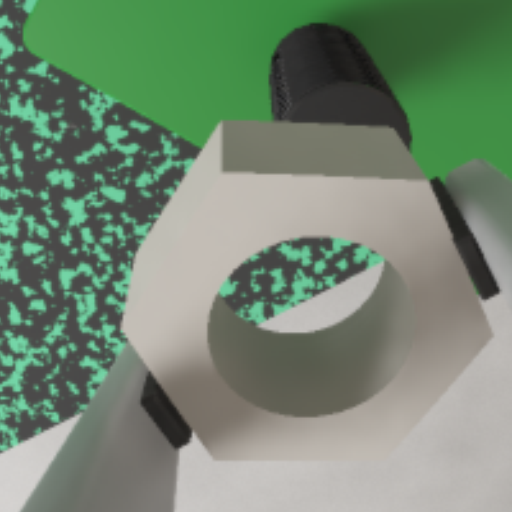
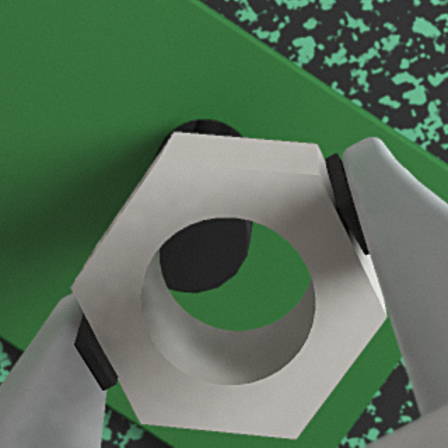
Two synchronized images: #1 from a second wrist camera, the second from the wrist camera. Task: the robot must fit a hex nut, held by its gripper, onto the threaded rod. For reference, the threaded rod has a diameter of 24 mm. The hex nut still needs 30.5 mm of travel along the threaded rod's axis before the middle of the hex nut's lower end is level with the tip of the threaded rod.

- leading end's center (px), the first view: (297, 256)
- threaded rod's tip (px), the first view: (345, 148)
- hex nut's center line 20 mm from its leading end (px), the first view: (312, 330)
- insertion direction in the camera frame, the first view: [-0.03, -0.50, 0.87]
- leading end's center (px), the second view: (236, 256)
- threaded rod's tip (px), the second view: (188, 234)
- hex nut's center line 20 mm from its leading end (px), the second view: (227, 301)
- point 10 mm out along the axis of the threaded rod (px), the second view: (184, 249)
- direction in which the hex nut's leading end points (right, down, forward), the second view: [0.07, -0.14, 0.99]
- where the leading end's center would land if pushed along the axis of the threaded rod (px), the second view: (240, 207)
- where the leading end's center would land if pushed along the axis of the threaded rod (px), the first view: (288, 178)

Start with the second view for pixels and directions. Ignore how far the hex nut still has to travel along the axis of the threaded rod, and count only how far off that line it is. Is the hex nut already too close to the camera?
Yes

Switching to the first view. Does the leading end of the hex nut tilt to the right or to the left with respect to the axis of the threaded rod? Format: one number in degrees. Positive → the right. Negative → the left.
-2

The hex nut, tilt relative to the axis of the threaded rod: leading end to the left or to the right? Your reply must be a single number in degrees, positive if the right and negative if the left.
-2

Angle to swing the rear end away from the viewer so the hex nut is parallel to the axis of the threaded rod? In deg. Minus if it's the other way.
0
